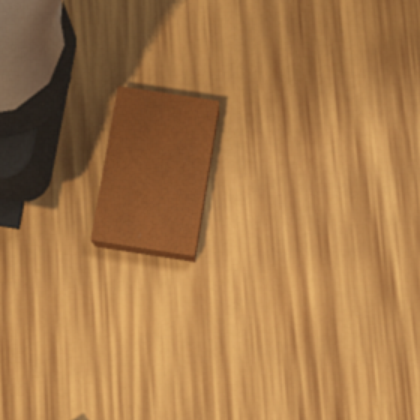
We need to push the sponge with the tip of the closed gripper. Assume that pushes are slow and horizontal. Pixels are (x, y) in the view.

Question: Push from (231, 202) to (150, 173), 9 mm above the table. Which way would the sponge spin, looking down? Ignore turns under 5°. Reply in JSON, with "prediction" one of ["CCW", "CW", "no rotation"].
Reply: {"prediction": "no rotation"}
